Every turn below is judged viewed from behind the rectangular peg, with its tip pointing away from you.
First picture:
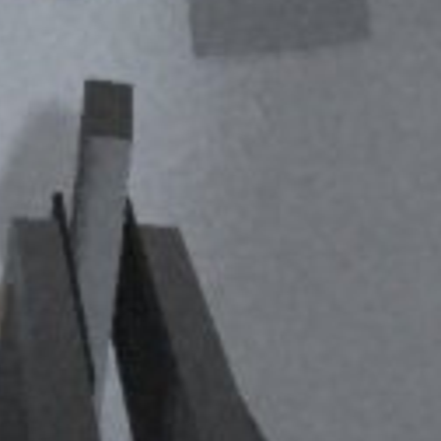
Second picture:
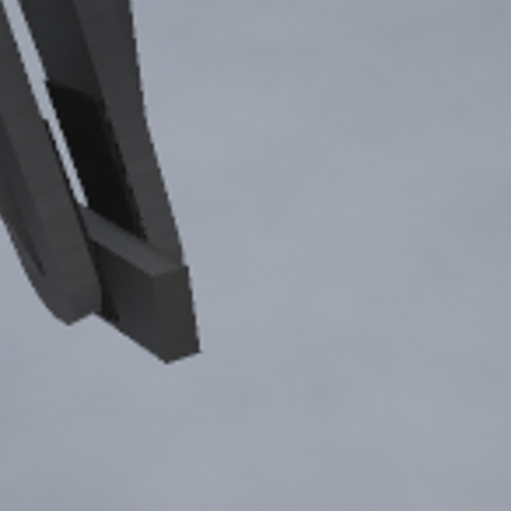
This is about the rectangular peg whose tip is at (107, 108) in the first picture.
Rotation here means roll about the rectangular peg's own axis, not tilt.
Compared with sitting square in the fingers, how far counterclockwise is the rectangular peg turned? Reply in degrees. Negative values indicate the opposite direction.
9
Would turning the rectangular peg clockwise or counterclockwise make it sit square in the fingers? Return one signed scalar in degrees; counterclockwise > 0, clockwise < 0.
-9
